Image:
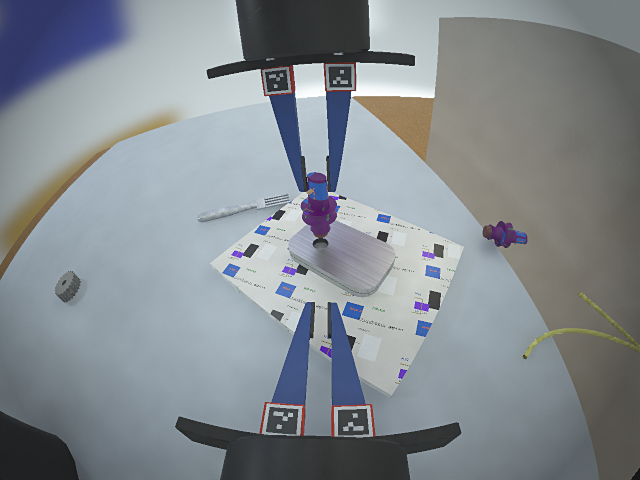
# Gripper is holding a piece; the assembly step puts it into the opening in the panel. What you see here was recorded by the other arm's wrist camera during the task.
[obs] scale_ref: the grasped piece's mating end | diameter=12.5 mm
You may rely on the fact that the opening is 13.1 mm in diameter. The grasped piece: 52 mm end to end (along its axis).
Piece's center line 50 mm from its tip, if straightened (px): [316, 178]
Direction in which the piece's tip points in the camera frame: [0.06, 0.73, 0.68]
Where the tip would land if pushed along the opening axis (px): [321, 241]
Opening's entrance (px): [320, 243]
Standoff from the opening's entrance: 9.8 mm
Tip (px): [320, 233]
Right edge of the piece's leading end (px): [327, 232]
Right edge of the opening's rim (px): [328, 242]
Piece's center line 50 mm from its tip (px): [316, 178]
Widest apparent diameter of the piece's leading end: 14 px
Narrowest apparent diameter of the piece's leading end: 9 px
